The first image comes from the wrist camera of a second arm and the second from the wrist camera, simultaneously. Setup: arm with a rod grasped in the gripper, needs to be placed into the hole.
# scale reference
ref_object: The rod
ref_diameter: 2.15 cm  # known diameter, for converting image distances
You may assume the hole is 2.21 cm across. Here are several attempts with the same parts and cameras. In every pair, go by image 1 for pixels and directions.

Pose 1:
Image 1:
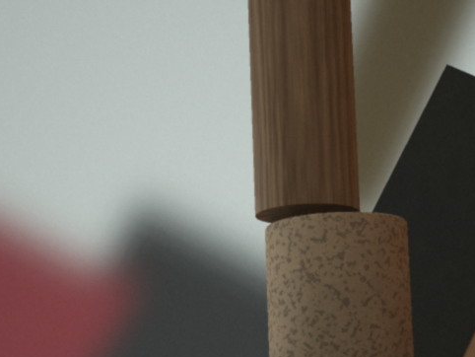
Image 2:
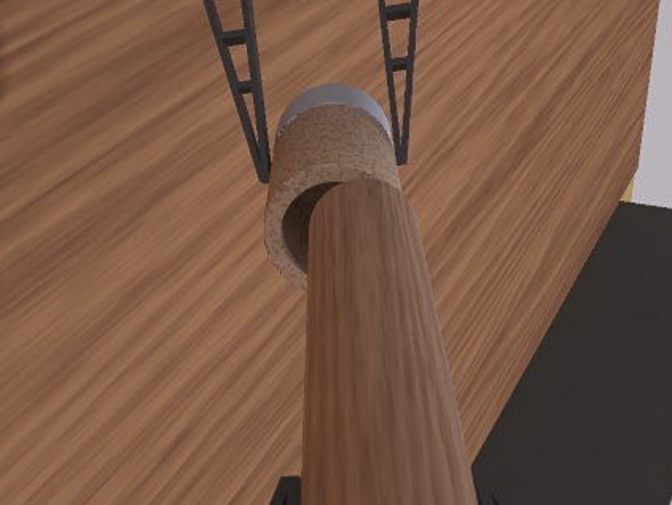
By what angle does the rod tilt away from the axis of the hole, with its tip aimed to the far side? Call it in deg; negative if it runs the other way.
0

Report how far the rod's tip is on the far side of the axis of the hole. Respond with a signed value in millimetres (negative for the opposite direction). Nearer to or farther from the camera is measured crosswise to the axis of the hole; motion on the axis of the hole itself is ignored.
-1.2

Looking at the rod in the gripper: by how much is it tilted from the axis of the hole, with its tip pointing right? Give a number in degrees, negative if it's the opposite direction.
0
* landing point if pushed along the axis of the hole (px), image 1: (308, 226)

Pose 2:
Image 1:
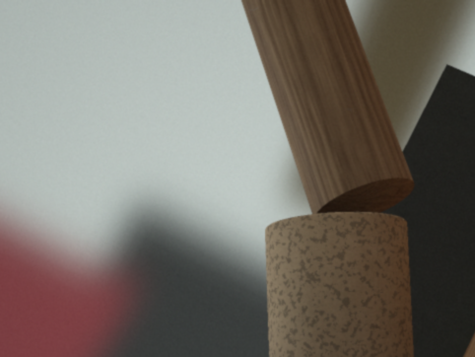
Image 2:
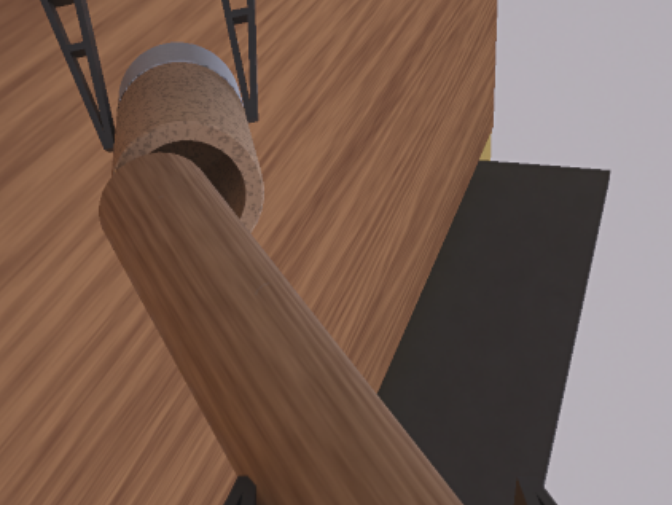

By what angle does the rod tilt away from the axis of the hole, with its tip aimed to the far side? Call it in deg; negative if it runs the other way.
-7

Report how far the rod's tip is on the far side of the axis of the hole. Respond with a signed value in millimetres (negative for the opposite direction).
-0.7

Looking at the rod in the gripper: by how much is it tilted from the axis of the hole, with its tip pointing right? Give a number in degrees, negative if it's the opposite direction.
16
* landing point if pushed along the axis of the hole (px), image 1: (365, 224)

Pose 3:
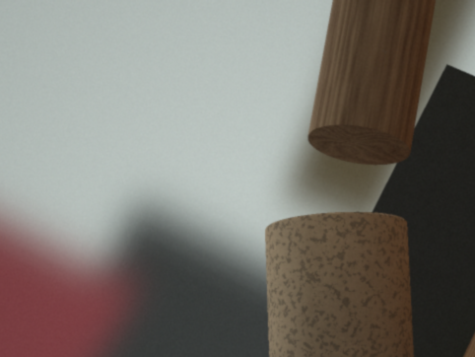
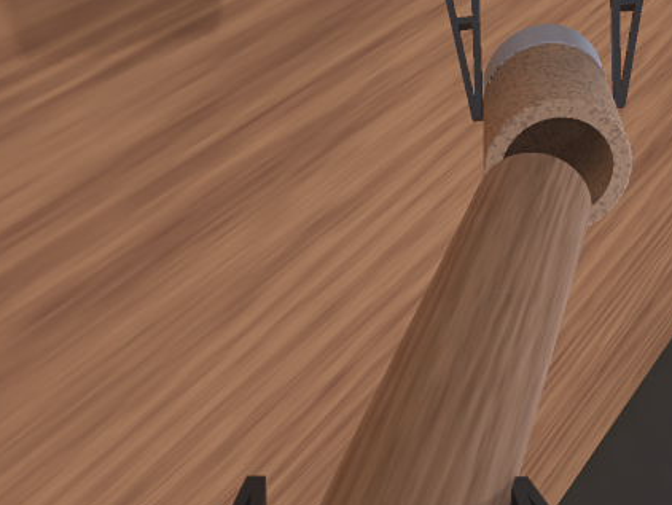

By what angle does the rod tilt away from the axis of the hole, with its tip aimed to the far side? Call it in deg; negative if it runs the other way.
-2

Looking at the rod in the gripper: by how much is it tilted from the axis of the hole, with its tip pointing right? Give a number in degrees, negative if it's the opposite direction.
-12
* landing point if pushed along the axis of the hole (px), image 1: (361, 224)

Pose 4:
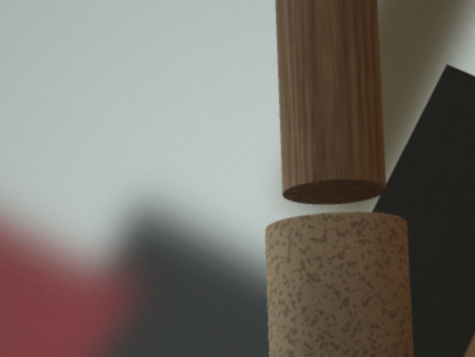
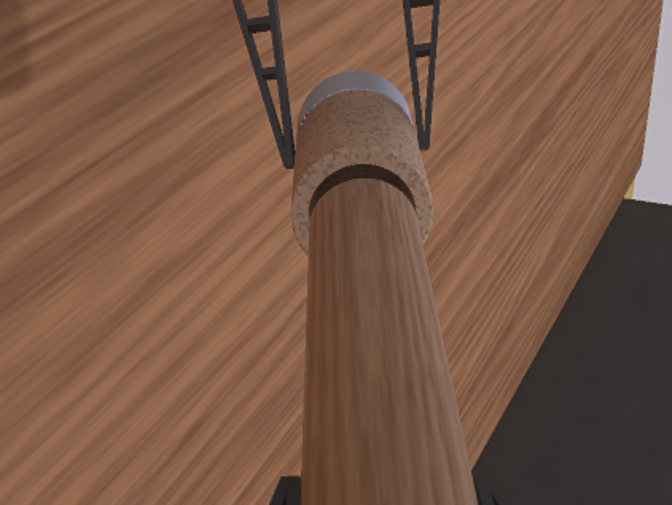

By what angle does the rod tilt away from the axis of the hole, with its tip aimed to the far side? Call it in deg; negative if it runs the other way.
0

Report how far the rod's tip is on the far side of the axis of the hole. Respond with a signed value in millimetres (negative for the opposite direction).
0.0

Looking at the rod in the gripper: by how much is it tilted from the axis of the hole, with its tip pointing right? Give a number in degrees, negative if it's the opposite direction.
0
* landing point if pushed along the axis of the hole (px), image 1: (335, 226)

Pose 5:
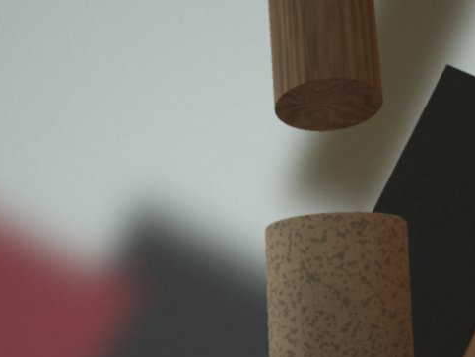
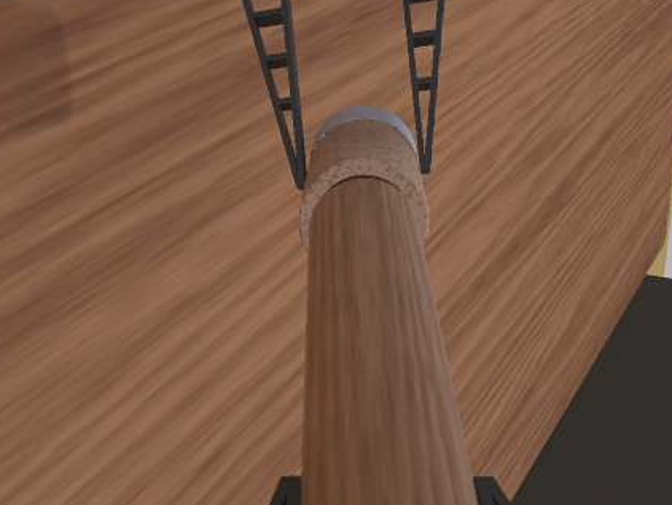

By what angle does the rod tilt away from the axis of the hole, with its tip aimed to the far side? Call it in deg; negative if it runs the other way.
-5

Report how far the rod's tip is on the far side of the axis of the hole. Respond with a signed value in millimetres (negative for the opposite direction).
-6.4

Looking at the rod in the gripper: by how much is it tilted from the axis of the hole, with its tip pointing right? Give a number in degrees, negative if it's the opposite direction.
2
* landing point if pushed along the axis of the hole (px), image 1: (333, 220)

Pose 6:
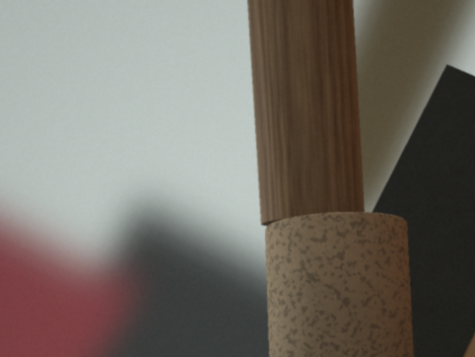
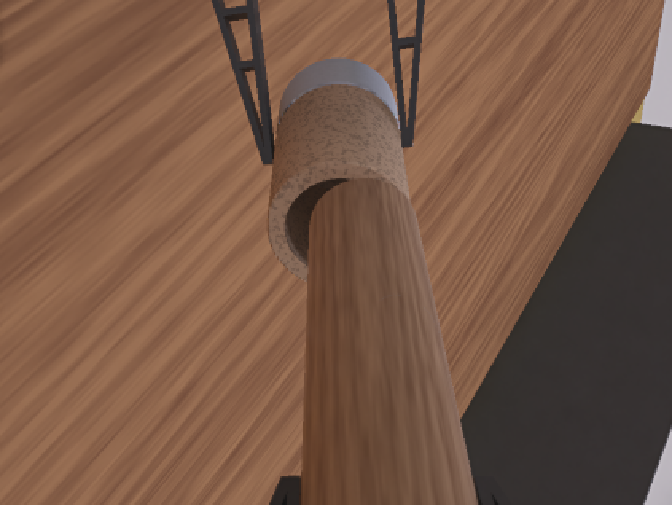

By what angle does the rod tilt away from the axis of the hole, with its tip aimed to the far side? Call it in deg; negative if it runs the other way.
6

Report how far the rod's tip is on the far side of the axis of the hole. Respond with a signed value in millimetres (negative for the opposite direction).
0.0

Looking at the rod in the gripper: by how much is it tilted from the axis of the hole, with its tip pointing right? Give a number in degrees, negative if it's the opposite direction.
1
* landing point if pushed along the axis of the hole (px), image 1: (313, 227)
